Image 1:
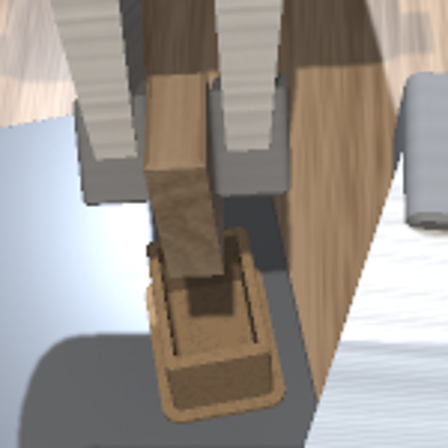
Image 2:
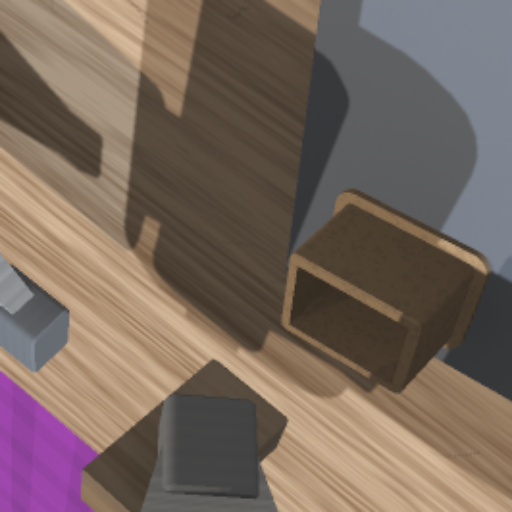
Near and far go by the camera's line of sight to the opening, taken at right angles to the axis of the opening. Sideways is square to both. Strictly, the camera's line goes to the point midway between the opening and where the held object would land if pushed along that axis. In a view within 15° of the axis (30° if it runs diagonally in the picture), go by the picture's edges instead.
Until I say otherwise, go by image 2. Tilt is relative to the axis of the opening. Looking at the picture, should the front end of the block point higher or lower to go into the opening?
higher
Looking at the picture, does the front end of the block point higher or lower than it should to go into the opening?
lower
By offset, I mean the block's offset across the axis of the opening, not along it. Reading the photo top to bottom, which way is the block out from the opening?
Toward the top
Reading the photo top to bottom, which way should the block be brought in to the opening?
Toward the bottom
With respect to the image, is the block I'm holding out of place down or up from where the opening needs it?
up
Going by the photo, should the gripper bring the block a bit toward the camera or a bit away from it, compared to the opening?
A bit toward the camera, 1.0 mm.
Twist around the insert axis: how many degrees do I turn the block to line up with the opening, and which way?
9°, counterclockwise
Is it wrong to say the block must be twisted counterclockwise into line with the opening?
No
